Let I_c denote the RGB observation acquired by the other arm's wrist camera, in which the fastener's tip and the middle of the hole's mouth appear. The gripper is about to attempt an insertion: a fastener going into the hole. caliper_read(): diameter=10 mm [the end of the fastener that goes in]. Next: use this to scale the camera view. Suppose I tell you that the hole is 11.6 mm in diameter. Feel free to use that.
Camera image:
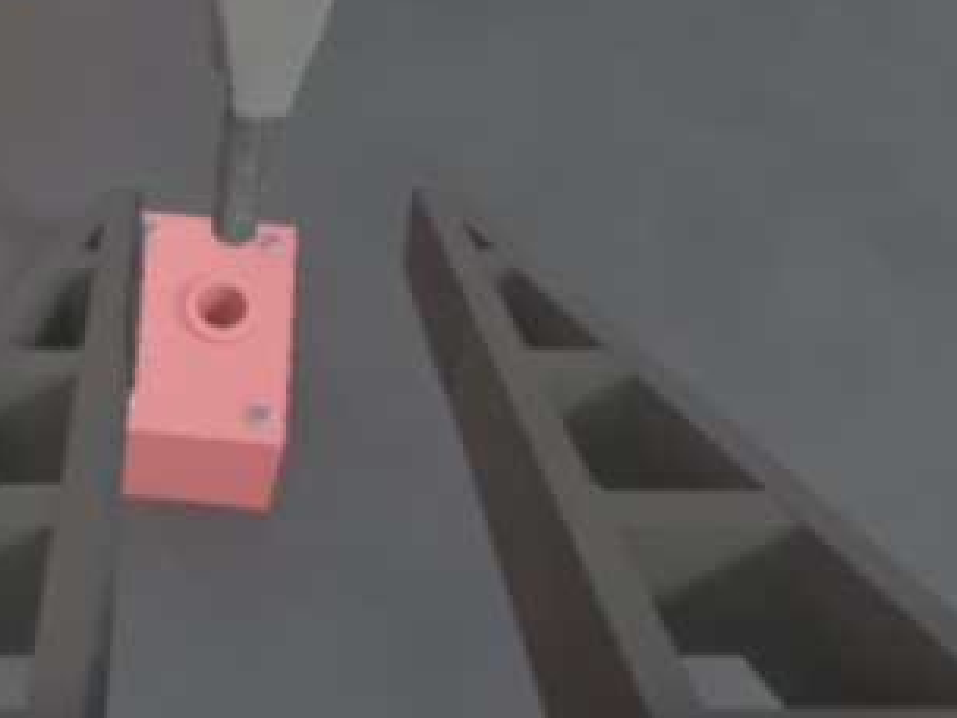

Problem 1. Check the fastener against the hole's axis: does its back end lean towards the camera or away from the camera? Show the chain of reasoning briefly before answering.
If it were straight, the fastener would be seen about 35° from end-on
It's seen about 39° from end-on
Its back end leans 39 - 35 = 4° away from the camera, so its bottom points towards the camera
Answer: away
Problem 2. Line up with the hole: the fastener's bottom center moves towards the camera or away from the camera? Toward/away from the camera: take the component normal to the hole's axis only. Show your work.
Bottom at (233, 229), hole at (221, 305)
Gap along the axis ≈ 23.5 mm
Pushed straight in, it lands at (226, 290)
Its miss has a component of 16.2 px away from the camera
Scale that way ≈ 3.84 px/mm
Offset = 16.2 / 3.84 = 4.2 mm
Answer: towards
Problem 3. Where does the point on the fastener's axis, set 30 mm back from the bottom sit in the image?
(249, 125)
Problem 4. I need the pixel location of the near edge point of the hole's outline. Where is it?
(219, 328)
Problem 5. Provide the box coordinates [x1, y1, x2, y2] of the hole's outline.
[195, 283, 247, 328]
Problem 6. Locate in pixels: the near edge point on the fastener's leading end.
(231, 247)
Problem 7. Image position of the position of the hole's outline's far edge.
(224, 283)
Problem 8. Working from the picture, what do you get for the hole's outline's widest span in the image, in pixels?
52 px
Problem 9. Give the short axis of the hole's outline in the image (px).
45 px
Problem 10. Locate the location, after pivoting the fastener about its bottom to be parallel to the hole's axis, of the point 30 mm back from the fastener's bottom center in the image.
(244, 132)
